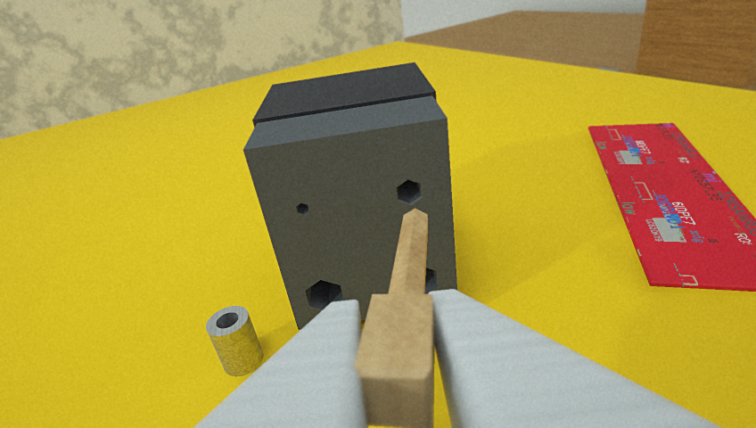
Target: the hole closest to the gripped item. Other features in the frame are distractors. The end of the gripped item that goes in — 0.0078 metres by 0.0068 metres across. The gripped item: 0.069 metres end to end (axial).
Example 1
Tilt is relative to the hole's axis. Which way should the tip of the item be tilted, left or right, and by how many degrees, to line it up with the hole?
Left, 8 degrees
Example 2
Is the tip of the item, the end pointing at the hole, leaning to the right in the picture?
Yes
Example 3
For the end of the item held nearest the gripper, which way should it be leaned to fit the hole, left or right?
right
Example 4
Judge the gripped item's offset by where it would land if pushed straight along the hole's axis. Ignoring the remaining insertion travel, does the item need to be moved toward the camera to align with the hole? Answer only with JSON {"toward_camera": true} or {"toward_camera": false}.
{"toward_camera": true}
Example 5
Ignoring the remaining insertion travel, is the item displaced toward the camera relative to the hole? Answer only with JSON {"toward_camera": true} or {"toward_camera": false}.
{"toward_camera": false}
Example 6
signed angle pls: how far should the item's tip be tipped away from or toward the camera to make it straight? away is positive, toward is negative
-11°
